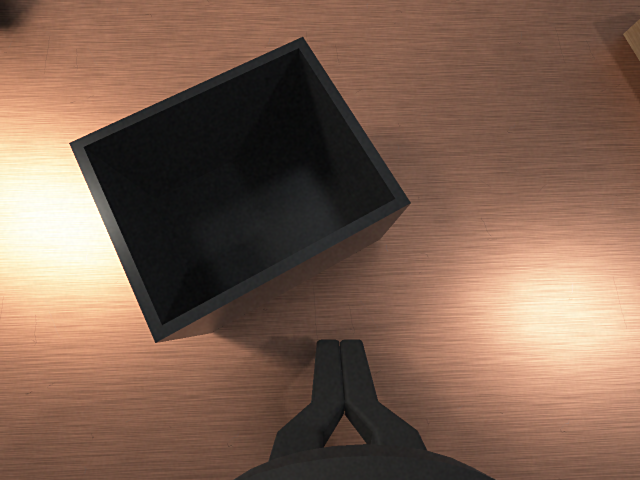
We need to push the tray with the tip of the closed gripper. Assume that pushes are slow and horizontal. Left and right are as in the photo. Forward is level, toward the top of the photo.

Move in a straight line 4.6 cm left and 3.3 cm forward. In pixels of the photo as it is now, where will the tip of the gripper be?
[235, 269]

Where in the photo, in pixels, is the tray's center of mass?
[254, 203]

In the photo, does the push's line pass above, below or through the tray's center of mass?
Below it

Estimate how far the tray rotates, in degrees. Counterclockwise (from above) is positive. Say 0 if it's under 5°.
-19
